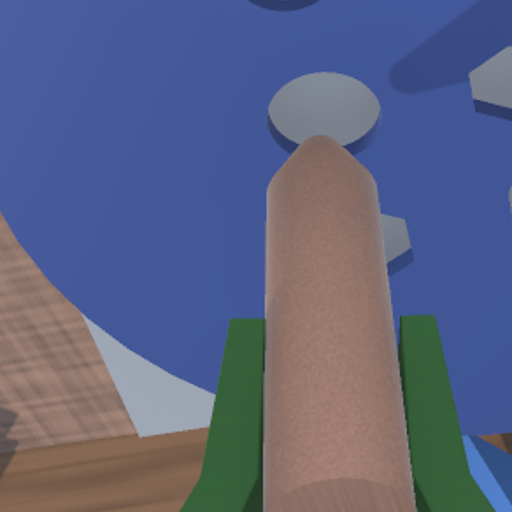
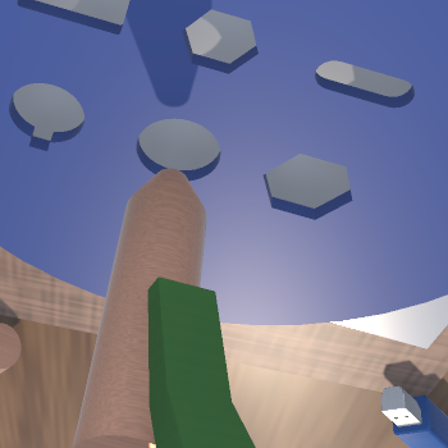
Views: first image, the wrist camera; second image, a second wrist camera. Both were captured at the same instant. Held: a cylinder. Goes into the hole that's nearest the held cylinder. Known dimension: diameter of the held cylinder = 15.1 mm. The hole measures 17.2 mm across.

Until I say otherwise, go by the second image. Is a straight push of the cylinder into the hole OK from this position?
Yes. It's lined up and straight, so slide it straight in.
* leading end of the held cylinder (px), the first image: (319, 152)
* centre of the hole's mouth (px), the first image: (324, 118)
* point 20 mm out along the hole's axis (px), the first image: (326, 215)
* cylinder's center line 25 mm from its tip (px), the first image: (327, 287)
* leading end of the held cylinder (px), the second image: (171, 180)
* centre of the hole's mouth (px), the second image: (178, 151)
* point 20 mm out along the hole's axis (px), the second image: (166, 227)
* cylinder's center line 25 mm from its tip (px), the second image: (154, 285)
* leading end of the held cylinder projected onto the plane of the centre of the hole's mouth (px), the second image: (175, 153)
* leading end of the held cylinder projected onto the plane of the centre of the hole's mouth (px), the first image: (319, 117)
